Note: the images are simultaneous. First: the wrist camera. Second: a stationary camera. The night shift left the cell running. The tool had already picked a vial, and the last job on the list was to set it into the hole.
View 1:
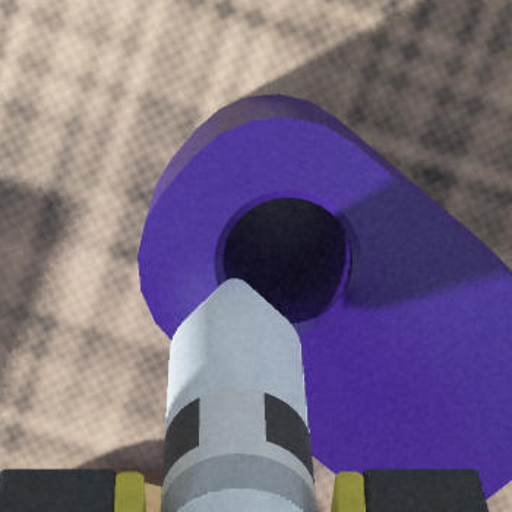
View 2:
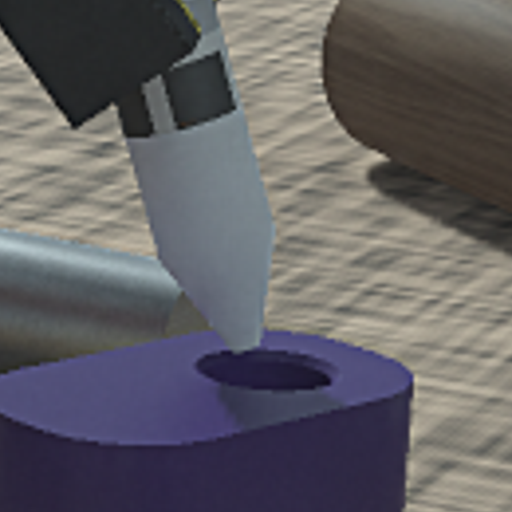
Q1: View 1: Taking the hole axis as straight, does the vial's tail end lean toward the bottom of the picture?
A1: yes
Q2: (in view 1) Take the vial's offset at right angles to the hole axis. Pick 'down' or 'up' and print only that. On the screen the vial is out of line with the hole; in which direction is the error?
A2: down
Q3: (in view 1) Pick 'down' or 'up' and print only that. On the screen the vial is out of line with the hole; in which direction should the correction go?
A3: up
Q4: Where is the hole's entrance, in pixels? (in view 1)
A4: (288, 263)
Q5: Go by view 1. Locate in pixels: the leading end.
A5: (234, 291)
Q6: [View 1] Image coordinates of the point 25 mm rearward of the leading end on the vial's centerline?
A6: (237, 471)
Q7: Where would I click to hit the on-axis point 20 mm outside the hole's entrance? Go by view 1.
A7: (300, 321)
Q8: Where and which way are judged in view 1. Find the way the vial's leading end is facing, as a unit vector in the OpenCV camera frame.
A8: [0.00, -0.51, 0.86]
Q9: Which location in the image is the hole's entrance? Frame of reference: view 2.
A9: (268, 369)
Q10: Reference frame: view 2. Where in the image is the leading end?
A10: (245, 346)
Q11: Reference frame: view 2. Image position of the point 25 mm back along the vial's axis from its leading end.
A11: (174, 89)
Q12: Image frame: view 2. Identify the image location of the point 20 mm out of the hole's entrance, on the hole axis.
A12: (282, 155)
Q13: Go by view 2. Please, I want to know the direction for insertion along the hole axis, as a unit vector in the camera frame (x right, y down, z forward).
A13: [-0.06, 0.98, 0.19]
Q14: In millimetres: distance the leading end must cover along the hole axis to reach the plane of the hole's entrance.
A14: 0.6 mm
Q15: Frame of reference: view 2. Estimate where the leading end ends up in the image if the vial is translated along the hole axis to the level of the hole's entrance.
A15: (245, 353)
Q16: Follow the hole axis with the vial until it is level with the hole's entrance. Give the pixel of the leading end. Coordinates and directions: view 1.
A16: (234, 290)
